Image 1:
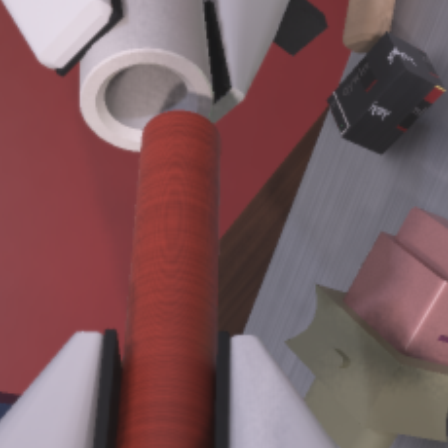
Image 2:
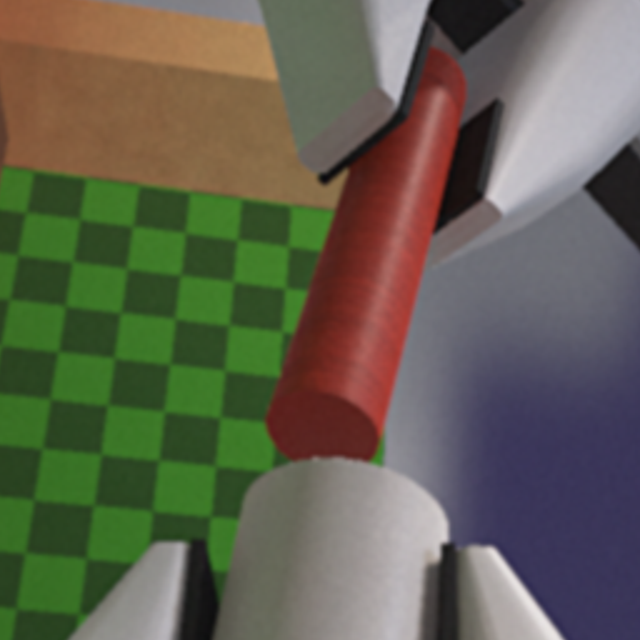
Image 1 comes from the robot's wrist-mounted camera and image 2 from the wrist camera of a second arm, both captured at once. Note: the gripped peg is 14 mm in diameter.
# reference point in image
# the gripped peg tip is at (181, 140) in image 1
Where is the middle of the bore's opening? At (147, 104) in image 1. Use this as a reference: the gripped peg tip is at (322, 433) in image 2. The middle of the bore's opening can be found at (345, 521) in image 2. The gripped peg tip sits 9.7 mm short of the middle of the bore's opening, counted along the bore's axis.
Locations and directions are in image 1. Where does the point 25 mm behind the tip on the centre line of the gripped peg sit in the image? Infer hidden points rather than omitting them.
(175, 250)

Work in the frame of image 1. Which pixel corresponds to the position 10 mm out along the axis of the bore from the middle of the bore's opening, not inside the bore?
(149, 144)

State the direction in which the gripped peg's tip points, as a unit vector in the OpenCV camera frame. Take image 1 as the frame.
[0.00, -0.85, 0.53]

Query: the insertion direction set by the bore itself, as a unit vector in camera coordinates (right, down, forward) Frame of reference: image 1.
[-0.09, -0.85, 0.52]

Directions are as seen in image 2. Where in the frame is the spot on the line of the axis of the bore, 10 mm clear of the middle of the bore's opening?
(356, 455)

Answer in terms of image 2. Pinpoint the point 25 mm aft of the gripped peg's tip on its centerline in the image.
(361, 297)

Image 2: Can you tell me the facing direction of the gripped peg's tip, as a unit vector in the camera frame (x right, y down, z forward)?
[-0.17, 0.79, -0.59]

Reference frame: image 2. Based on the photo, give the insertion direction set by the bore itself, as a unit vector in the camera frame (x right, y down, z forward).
[-0.11, 0.83, -0.54]

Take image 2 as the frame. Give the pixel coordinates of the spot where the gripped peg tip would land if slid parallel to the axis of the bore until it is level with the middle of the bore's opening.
(310, 497)

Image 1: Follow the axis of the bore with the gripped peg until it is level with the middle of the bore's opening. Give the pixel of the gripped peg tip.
(178, 102)

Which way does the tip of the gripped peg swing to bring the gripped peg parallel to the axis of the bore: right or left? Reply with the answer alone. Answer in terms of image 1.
Left

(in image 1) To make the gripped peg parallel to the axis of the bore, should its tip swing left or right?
Left

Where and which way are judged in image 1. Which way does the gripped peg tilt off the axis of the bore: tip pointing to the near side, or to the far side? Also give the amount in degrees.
0 degrees

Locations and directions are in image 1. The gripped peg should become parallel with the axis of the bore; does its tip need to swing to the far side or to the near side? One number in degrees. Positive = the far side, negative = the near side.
0

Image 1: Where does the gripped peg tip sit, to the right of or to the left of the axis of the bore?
Right

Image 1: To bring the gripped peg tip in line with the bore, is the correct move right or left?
Left

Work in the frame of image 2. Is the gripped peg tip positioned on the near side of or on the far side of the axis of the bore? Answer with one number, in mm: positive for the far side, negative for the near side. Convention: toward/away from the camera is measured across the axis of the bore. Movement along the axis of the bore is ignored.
-3.5

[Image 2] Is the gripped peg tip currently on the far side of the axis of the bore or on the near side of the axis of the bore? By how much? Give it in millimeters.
3.5 mm to the near side
